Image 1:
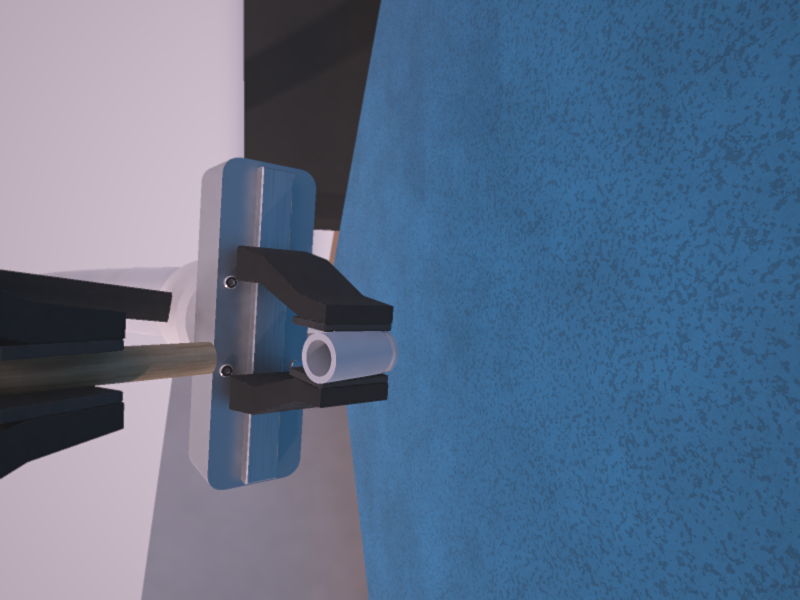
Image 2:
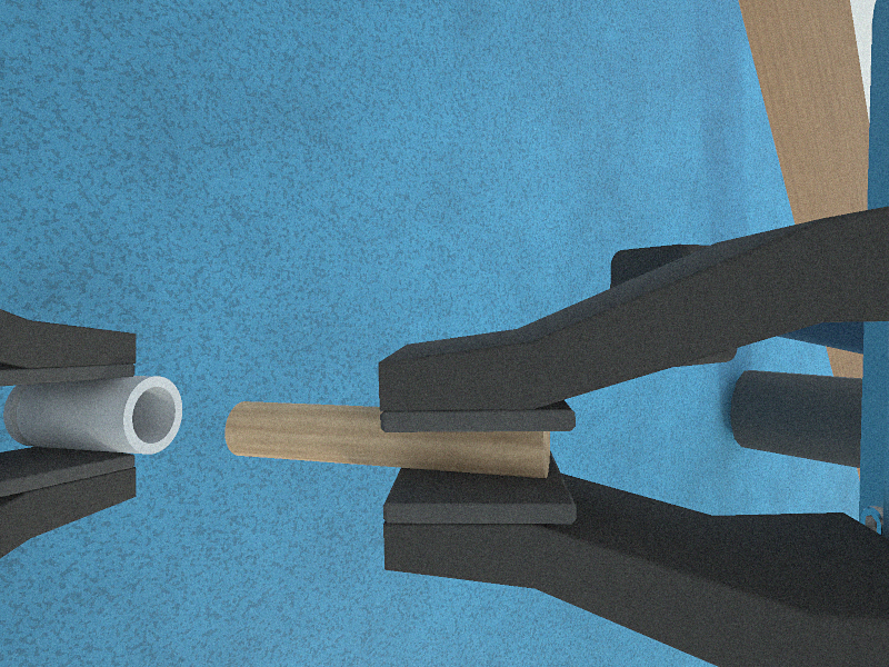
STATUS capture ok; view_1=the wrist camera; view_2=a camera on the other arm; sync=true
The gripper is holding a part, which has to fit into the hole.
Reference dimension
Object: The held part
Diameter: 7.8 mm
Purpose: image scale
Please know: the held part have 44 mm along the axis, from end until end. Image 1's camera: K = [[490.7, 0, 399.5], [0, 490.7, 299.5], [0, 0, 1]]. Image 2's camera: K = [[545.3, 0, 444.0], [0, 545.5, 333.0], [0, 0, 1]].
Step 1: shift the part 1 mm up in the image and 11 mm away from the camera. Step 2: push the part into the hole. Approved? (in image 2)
No. Tilt the part's tail end 3° away from the camera, pivoting on its tip. Then make that move, and push it straight in.
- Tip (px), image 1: (208, 357)
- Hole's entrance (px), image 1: (318, 358)
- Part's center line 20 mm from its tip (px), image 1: (118, 364)
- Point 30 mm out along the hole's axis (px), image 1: (216, 369)
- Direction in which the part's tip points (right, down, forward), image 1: [0.66, 0.01, 0.75]
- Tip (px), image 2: (243, 428)
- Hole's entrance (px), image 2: (154, 414)
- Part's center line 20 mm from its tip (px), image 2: (368, 435)
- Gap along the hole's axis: 25 mm
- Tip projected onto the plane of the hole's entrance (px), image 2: (101, 421)
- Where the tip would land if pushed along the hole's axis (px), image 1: (292, 350)
